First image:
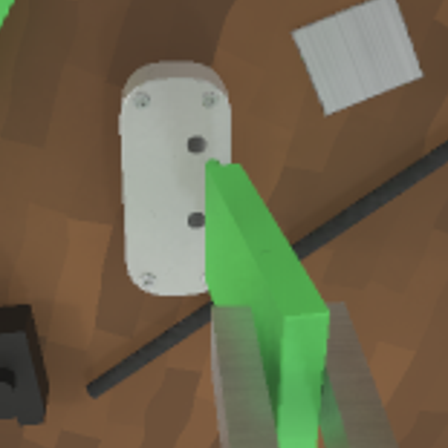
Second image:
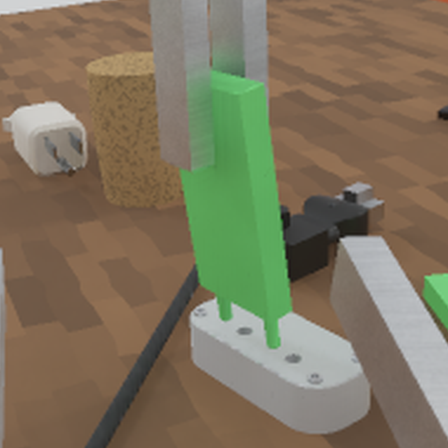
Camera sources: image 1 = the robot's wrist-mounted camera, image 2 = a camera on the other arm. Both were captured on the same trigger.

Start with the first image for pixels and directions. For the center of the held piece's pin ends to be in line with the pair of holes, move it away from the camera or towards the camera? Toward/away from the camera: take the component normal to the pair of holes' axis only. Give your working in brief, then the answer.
The first image: tip at [212, 203], pair of holes at [196, 183]
The second image: tip at [249, 332], pair of holes at [268, 344]
Let g be the gap along the axis, d the offset away from the first image's camera, and s the offset to the right in the first image
s ≈ 3.1 mm
In the first image it looks 5.6 mm out along the axis: 0.41 g + 0.91 d - 0.02 s = 5.6
In the second image it looks 3.7 mm out along the axis: 0.86 g + 0.34 d - 0.38 s = 3.7
Solving: g = 3.9 mm, d = 4.5 mm
=> towards

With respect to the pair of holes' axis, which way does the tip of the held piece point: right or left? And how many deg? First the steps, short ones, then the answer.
Tip at [212, 203]
50 mm back along its center line: [261, 305]
If it were straight, that would be at [229, 308]
The difference has a component of 31.9 px right
At about 4.93 px/mm, that's 31.9 / 4.93 = 6.5 mm
Its tail end leans asin(6.5 / 50) = 7° that way, so its tip points left
=> 7° left

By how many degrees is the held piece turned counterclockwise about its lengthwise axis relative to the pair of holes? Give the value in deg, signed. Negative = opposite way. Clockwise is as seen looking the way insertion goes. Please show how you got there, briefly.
Across its tip, its midline runs from [204, 204] to [219, 203]
Matched to the pair of holes, that would run from [204, 204] to [219, 203]
So it's rolled about 0°
=> 0

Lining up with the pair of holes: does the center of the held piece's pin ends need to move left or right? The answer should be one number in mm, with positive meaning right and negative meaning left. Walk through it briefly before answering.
Tip at [212, 203], pair of holes at [196, 183]
Gap along the axis ≈ 3.9 mm
Pushed straight in, it lands at [210, 197]
Its miss has a component of 12.1 px right
Scale that way ≈ 3.91 px/mm
Offset = 12.1 / 3.91 = 3.1 mm
=> -3.1
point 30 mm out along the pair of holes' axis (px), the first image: [203, 237]
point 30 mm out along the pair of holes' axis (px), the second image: [266, 252]
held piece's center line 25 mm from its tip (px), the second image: [238, 259]
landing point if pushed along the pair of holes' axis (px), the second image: [250, 343]
